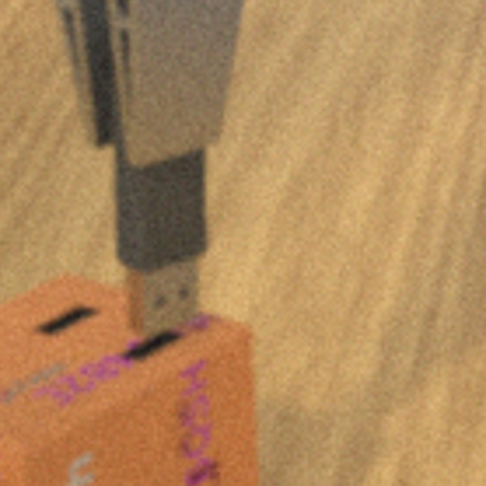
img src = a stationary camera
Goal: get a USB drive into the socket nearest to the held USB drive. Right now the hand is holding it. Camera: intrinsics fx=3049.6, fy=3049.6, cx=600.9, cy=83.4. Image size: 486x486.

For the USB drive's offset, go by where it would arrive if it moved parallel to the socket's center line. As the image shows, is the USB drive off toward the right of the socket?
Yes

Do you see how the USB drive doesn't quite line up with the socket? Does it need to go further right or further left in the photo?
It needs to go further left.

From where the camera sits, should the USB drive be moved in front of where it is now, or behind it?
in front

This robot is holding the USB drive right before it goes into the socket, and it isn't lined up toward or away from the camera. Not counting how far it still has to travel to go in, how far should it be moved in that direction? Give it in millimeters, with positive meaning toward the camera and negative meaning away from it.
+2.4 mm

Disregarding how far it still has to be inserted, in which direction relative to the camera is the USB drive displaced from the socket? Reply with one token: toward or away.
away

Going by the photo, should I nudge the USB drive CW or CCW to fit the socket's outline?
Nudge it 11° CCW.

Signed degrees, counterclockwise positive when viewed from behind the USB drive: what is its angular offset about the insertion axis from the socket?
-11
